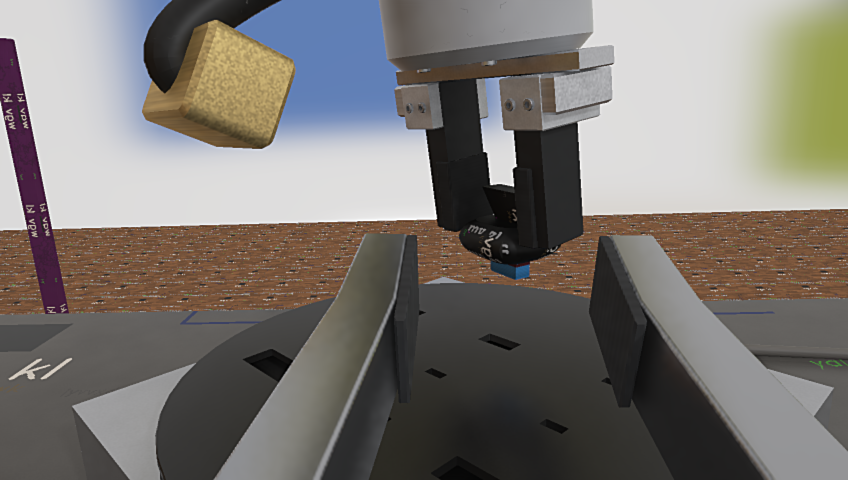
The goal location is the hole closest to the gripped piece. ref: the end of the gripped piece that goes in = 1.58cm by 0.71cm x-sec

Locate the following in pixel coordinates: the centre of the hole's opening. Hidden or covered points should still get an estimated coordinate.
(499, 341)

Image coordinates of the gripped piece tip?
(509, 273)

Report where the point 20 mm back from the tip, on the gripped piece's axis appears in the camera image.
(510, 225)

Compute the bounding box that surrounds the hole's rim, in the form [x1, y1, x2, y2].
[477, 333, 521, 350]

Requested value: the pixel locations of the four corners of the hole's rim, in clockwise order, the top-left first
(477, 339), (489, 333), (521, 344), (509, 350)

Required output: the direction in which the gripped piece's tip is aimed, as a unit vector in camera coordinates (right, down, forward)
[0.02, 0.97, 0.25]

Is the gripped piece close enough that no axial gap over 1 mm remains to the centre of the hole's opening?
no

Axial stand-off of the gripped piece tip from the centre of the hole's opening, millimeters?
27.7 mm

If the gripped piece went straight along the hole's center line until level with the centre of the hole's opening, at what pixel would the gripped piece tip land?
(509, 337)

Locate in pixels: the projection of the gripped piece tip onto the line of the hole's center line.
(498, 277)

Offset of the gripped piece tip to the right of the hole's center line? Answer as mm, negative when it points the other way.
4.2

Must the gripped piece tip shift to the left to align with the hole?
yes

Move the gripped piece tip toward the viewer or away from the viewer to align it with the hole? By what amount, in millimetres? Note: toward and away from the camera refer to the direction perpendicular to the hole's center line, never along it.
4.4 mm toward

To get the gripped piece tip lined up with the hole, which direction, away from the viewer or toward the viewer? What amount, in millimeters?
4.4 mm toward

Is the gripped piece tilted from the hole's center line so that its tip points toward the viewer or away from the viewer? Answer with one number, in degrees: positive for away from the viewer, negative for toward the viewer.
0

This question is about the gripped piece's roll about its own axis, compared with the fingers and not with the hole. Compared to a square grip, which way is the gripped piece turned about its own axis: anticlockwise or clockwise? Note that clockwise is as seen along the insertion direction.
clockwise

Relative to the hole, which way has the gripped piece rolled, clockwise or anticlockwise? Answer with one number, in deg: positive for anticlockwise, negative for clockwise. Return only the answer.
-12
